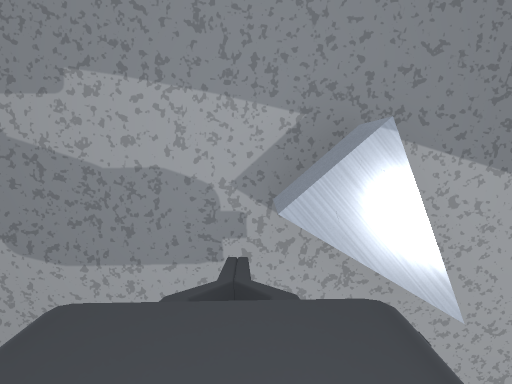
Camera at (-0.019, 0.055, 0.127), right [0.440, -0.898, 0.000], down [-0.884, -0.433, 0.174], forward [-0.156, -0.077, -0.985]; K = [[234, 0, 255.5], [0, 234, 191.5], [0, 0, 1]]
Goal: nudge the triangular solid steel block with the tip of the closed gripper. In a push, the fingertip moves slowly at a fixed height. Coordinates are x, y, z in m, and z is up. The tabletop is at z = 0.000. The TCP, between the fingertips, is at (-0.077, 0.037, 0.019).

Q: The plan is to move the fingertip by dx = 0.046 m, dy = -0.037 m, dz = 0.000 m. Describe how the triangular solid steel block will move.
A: It slides, and turns clockwise by about 15° (seen from above).

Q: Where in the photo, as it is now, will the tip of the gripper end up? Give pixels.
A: (349, 223)
